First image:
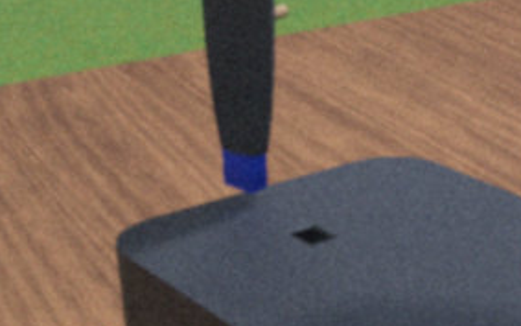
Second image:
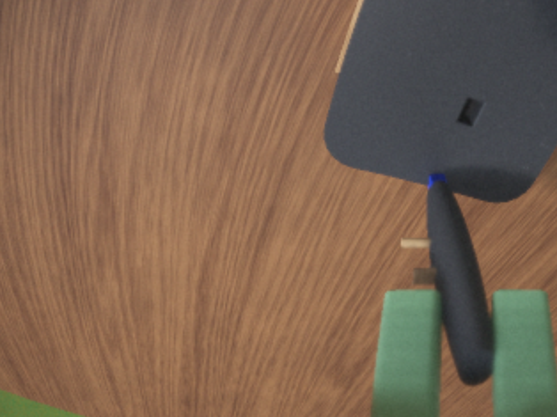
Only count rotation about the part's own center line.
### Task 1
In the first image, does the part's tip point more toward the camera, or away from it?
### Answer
away
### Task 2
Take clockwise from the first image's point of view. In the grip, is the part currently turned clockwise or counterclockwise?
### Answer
clockwise
